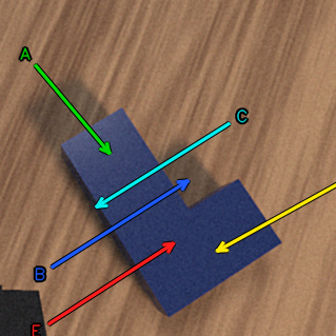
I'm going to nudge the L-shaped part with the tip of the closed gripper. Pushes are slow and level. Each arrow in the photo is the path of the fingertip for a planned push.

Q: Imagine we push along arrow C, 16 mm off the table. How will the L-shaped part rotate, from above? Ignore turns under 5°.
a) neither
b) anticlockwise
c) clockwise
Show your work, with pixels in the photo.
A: The push goes from (228, 123) to (97, 206).
In the photo, it goes mostly left.
The center of mass is at (160, 215).
The push's line passes above the center of mass.
Pushing left, above the center of mass, turns it counterclockwise.
Answer: b
